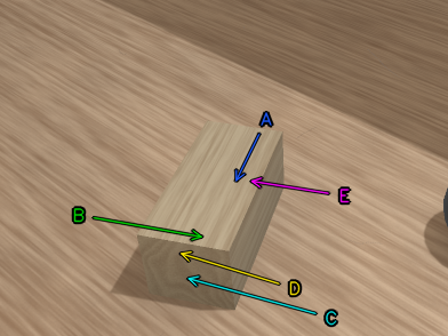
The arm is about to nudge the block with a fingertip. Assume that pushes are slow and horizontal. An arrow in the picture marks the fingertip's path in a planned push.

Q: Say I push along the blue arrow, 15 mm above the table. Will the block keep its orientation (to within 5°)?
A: Yes
